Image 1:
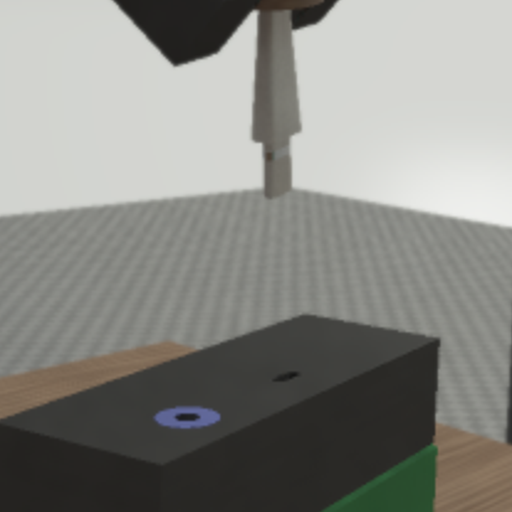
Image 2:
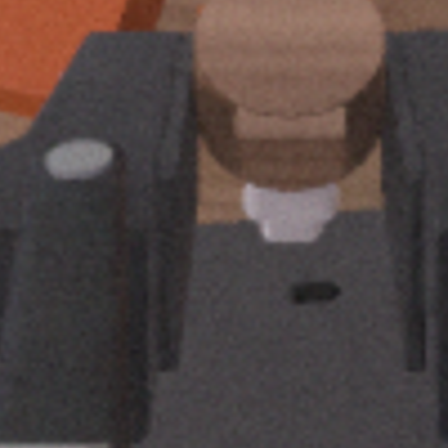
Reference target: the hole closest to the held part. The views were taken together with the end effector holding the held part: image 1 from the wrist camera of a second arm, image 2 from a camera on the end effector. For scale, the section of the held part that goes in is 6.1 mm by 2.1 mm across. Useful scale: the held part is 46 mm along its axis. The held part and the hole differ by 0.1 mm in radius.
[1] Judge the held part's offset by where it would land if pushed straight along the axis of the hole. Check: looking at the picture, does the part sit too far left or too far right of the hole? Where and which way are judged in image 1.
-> Too far left

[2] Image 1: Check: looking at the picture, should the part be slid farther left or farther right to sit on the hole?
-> Farther right

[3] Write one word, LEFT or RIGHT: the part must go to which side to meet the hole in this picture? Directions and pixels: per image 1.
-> RIGHT

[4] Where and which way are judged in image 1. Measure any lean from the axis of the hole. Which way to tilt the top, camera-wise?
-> Away from the camera.

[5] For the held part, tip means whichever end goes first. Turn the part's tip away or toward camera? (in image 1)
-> toward

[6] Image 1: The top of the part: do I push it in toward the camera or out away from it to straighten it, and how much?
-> Out away from the camera, 10.7 degrees

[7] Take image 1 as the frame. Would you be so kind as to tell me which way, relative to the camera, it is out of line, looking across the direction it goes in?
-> Toward the camera

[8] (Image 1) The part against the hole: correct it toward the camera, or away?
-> away

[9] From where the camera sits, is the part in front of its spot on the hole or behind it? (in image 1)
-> in front

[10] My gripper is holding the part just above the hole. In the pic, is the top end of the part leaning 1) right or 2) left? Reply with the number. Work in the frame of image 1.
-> 2

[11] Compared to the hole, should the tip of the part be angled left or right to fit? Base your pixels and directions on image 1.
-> Left.
